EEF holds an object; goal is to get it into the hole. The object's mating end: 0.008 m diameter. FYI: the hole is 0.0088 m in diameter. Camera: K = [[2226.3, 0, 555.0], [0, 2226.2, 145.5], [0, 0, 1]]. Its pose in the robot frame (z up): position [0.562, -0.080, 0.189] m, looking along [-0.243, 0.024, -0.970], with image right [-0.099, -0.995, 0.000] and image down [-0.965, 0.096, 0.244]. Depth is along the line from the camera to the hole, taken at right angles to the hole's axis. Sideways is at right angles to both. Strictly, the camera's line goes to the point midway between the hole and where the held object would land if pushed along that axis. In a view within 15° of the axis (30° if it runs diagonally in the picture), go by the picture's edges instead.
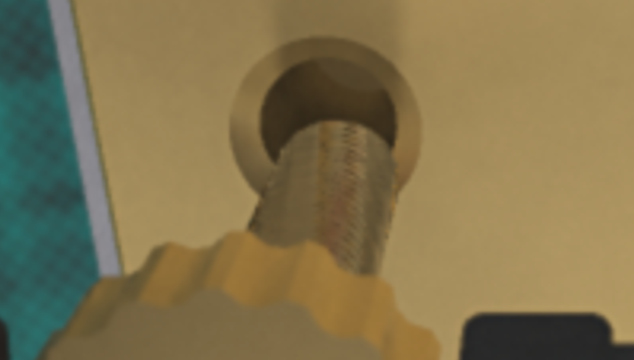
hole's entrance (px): (325,131)
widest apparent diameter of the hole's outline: 140 px
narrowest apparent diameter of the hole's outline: 134 px
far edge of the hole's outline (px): (301,193)
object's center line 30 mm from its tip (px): (283,335)
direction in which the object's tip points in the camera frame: [-0.01, -0.25, 0.97]
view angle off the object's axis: 15.9°
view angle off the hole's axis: 14.9°
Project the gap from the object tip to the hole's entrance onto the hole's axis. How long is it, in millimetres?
Can't tell exactly from nearly end-on: probably 0 to 7 mm. A look from the side would help.
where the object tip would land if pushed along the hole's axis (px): (339,173)
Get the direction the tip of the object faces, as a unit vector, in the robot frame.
[0.00, 0.01, -1.00]
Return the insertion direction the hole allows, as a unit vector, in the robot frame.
[0.00, 0.00, -1.00]
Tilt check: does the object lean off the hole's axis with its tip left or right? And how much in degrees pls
left, 0.3°
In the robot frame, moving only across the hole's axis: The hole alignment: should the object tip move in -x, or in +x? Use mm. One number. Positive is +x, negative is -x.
3
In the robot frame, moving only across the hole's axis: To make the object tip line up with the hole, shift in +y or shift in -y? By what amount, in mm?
+y, 1 mm
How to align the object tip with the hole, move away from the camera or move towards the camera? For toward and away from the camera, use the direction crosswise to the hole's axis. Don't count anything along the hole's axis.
towards
